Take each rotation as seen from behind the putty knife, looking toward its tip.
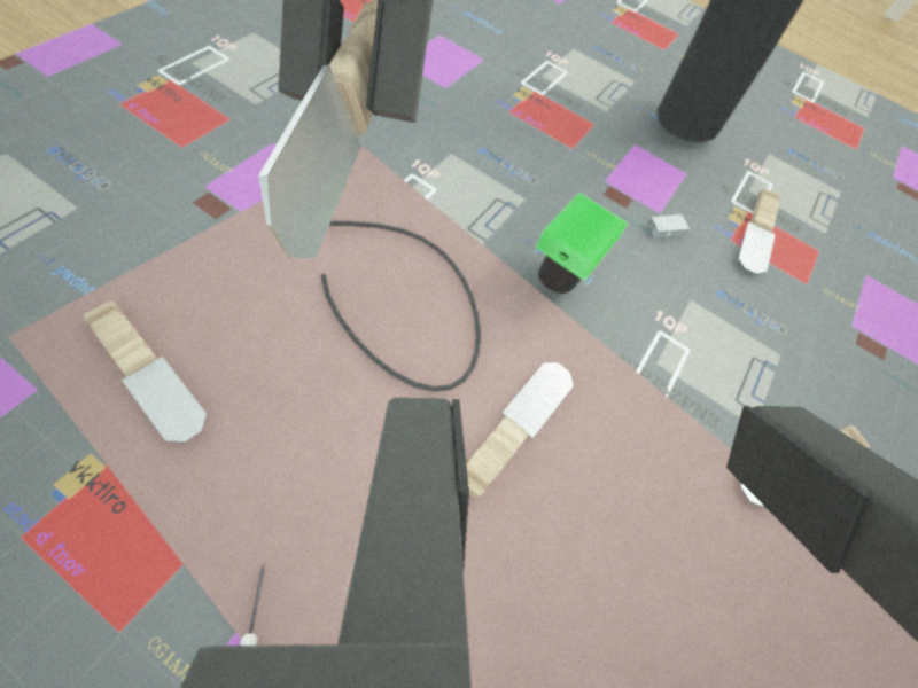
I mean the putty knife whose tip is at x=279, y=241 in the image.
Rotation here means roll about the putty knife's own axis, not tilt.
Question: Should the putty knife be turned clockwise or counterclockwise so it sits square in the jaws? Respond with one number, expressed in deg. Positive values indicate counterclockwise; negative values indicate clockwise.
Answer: 18.5

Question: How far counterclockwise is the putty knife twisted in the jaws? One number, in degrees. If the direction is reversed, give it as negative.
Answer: -18.5
